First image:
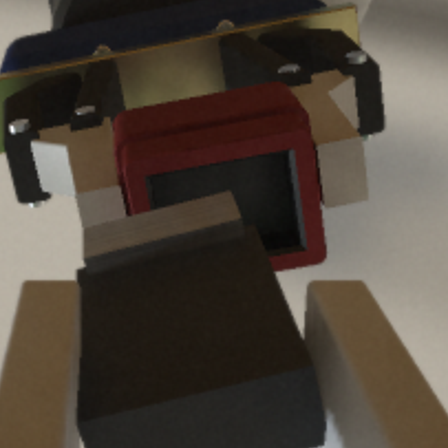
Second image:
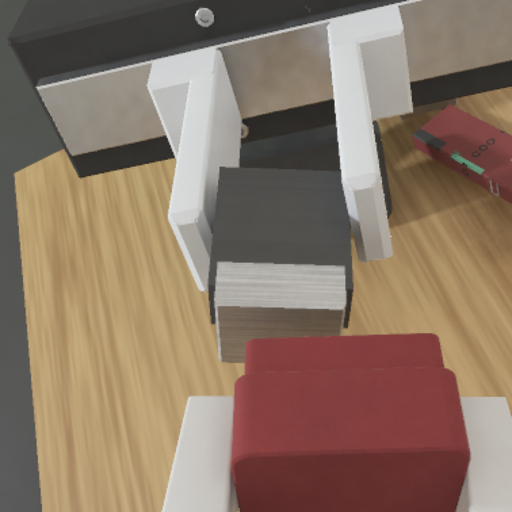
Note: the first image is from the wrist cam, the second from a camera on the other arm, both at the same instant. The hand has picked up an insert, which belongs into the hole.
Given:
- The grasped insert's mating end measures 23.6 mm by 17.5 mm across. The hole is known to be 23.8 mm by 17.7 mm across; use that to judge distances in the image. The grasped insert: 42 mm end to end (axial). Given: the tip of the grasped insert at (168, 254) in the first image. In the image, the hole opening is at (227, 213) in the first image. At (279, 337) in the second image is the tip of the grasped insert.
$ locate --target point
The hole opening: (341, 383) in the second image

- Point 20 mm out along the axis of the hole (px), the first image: (244, 268)
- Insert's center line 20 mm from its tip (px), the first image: (183, 325)
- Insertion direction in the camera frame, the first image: [-0.01, -0.33, 0.95]
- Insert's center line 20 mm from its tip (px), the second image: (281, 261)
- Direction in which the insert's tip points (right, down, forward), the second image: [0.00, 0.82, -0.58]
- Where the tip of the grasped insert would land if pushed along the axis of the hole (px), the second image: (279, 386)
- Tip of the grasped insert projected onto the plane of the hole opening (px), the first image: (164, 223)

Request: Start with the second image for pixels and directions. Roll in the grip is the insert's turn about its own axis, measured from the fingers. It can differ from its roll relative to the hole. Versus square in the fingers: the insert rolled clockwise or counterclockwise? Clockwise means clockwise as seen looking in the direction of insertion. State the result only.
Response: Counterclockwise

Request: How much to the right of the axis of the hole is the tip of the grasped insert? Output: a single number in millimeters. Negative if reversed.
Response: -10.9

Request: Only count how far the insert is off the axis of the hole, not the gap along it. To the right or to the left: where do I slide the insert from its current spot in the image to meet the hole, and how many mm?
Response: To the right, 10.9 mm

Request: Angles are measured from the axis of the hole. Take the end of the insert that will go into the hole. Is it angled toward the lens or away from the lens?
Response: Away from the lens

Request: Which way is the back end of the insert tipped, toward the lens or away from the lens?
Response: Toward the lens

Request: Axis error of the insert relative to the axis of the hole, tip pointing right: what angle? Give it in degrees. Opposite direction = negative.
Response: -1

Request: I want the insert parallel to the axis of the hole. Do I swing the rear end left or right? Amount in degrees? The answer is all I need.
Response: 1° left

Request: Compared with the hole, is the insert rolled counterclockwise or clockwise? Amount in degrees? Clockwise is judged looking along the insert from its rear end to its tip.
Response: 4° counterclockwise
